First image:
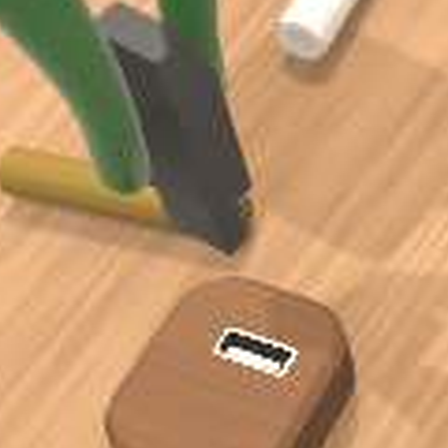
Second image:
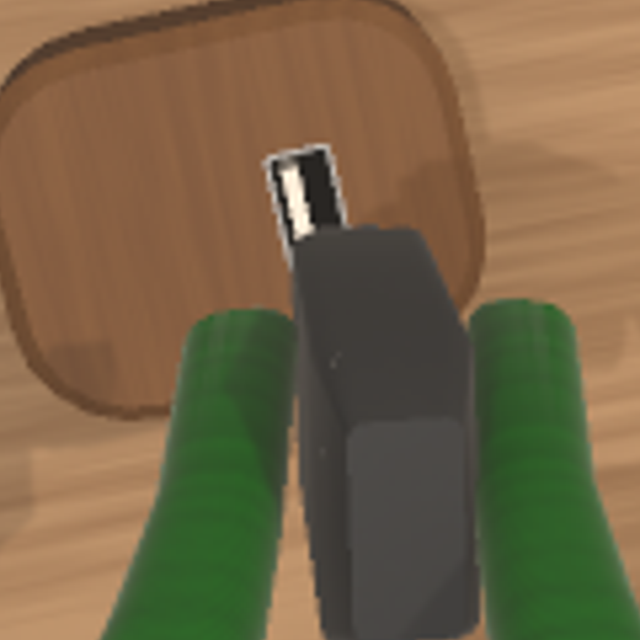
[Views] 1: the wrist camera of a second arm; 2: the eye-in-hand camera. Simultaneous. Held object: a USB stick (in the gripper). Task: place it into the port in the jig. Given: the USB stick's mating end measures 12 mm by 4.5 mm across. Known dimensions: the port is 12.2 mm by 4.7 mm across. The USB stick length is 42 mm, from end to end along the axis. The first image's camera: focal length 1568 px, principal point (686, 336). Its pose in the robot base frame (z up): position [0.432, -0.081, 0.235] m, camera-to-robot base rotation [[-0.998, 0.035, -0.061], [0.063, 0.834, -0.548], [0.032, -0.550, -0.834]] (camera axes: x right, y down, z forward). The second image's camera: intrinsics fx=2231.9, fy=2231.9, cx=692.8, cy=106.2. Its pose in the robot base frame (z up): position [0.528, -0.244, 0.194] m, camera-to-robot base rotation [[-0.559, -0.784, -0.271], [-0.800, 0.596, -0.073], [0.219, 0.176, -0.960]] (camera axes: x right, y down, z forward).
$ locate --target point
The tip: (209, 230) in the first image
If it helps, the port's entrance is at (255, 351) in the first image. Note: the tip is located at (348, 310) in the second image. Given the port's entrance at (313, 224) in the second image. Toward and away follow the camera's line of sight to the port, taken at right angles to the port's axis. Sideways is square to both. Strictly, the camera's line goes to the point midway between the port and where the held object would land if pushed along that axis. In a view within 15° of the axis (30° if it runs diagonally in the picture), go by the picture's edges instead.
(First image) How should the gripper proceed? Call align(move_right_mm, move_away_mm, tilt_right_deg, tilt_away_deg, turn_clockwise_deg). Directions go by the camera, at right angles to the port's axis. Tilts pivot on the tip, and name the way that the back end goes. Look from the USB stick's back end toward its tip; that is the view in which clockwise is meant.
align(0.2, -1.5, 0, 0, -11)
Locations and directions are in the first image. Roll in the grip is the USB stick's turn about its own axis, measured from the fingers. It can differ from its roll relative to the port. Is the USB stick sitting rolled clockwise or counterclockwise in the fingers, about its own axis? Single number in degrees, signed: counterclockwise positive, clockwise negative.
0
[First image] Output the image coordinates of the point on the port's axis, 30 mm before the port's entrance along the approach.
(215, 243)
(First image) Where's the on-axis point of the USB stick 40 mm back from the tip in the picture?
(140, 42)
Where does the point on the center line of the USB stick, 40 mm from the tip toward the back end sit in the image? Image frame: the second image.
(404, 517)
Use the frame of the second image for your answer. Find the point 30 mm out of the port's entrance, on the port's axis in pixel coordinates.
(337, 323)
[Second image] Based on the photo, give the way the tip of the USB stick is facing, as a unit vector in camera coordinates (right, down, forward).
[-0.22, -0.18, 0.96]
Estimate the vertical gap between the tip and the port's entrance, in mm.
31.7 mm
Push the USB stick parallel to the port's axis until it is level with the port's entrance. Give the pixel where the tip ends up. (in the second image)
(321, 208)
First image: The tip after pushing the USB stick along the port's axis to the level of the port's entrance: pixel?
(251, 345)
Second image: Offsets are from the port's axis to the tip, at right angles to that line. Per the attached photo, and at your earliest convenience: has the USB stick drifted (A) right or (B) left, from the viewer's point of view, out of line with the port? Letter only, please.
A
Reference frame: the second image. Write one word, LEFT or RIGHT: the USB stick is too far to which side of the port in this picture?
RIGHT
